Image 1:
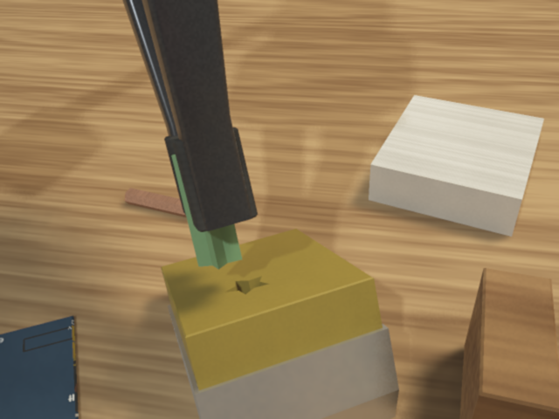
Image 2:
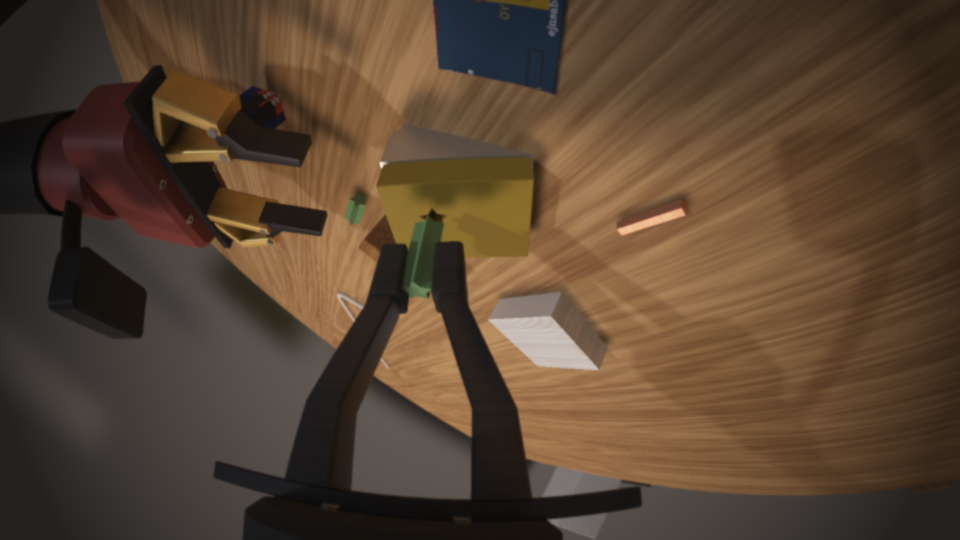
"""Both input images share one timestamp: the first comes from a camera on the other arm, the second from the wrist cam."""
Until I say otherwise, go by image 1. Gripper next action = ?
Swing the held part's tail end 4 deg away from the camera, pivoting on its leading end. Move the held part 5 mm right and 1 mm away from the camera. Then guide it straight in.
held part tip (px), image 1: (221, 260)
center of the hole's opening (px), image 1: (247, 285)
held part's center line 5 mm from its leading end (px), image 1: (217, 242)
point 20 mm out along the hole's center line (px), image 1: (230, 213)
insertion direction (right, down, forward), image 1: [0.20, 0.95, 0.23]
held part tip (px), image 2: (430, 225)
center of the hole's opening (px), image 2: (434, 218)
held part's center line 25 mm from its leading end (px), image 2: (418, 280)
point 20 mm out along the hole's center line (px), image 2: (429, 257)
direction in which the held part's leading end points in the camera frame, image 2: [0.08, -0.82, 0.56]
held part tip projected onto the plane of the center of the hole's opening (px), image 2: (432, 210)
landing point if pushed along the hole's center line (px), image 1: (228, 290)
